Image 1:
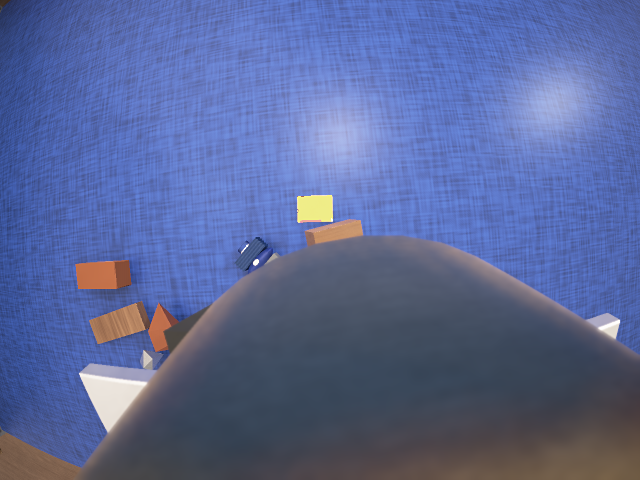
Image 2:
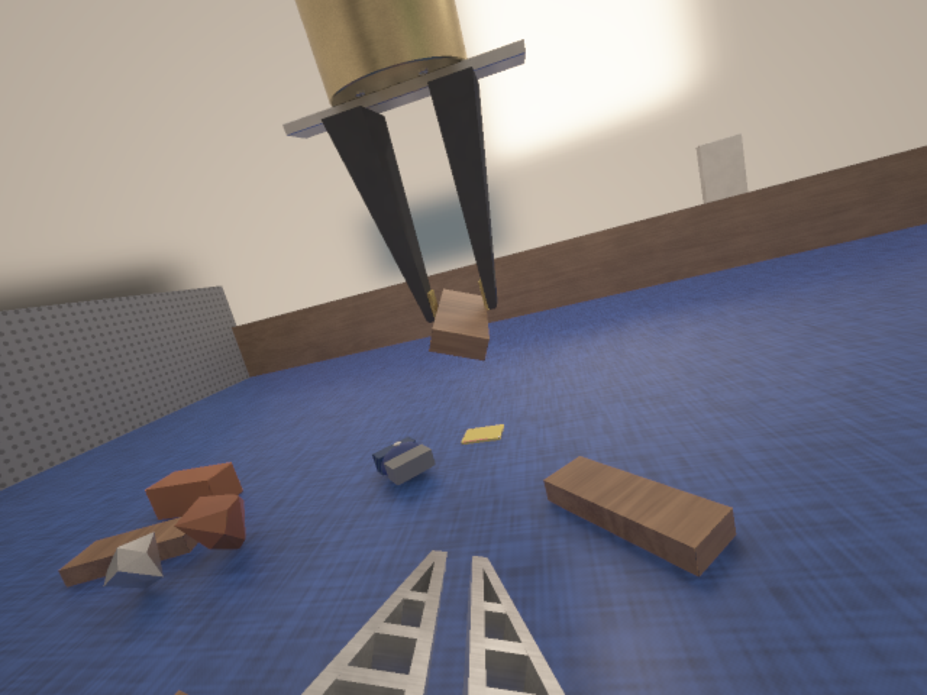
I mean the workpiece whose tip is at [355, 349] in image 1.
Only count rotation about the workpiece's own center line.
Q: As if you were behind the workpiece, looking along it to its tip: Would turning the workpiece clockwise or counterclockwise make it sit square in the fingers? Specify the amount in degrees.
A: Clockwise, 25 degrees
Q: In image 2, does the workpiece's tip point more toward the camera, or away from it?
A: Toward
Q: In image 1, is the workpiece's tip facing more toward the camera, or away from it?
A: Away
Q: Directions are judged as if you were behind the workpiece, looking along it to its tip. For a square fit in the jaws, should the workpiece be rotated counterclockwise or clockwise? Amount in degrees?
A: Clockwise, 25 degrees
